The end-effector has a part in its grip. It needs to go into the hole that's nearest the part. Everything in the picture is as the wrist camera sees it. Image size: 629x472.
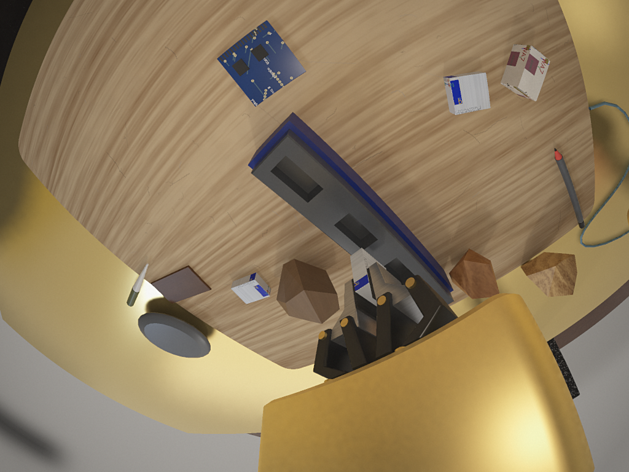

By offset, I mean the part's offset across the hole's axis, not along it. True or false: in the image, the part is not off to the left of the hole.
True

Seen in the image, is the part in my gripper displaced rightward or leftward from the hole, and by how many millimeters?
Rightward, 3.1 mm

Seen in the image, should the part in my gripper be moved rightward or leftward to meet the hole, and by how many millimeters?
Leftward, 3.1 mm

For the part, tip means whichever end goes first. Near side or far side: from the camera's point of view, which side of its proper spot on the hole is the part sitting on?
Far side
